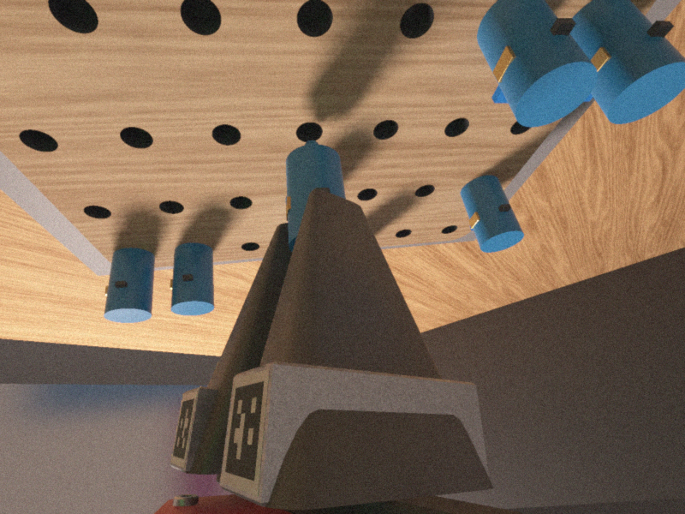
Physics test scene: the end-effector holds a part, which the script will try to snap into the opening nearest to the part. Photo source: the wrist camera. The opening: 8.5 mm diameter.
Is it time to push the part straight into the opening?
Not yet. Tilt the part's rear end 4° right and 3° toward the camera, pivoting on its tip. Then push it straight in.
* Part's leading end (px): (311,145)
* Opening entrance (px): (309,132)
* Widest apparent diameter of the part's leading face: 14 px
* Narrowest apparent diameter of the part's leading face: 9 px
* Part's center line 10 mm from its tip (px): (314,171)
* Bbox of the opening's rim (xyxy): [296, 121, 322, 142]
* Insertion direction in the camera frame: [-0.17, -0.88, 0.44]
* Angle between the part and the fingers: 7°
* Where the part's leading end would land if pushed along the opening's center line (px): (309,132)
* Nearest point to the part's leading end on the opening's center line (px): (311,145)
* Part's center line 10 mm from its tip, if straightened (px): (315,170)
